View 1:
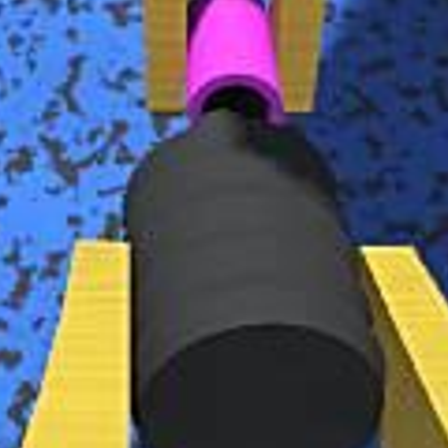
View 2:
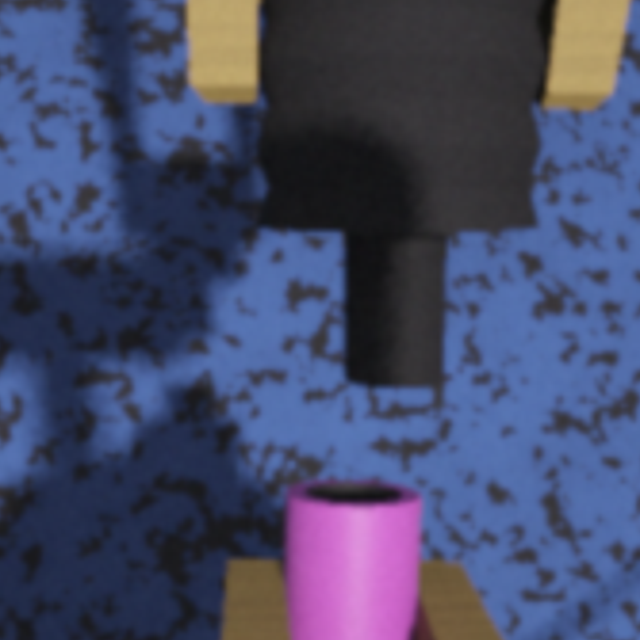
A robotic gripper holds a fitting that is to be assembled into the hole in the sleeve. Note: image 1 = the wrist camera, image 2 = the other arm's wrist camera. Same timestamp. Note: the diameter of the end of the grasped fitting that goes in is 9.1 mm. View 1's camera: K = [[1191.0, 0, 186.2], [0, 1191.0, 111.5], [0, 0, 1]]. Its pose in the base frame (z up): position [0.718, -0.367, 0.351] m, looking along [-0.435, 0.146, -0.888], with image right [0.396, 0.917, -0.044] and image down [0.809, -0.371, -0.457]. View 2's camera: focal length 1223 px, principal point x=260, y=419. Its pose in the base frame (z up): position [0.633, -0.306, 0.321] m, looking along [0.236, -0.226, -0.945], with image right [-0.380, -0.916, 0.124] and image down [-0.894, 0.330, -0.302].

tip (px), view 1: x=220, y=139
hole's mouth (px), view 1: x=235, y=113
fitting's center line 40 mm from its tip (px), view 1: x=254, y=376
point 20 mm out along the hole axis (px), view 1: x=246, y=211
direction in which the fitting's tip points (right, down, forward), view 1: [-0.06, -0.55, 0.84]
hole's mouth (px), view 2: x=353, y=492
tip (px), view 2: x=393, y=380
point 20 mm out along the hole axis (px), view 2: x=359, y=282
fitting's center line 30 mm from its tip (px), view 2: x=399, y=36
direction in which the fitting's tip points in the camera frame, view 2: [0.01, 0.98, 0.21]
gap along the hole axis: 11.4 mm
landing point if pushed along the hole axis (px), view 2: x=389, y=502
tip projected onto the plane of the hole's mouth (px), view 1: x=215, y=86
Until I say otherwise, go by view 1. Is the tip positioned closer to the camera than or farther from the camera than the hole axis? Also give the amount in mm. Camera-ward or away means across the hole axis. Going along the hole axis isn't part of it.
closer, 4.6 mm
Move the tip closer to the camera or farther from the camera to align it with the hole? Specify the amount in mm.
farther, 4.6 mm
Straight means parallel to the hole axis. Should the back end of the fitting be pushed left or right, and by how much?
Left, 2°
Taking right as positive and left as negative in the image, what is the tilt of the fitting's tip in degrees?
-2°
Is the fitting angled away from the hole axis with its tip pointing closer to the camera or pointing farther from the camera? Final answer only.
farther
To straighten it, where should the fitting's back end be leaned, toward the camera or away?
It should be leaned away from the camera.
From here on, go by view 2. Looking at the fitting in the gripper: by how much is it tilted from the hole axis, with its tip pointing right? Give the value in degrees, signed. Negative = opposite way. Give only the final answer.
1
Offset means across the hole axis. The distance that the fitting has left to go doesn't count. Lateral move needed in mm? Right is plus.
-3.3 mm
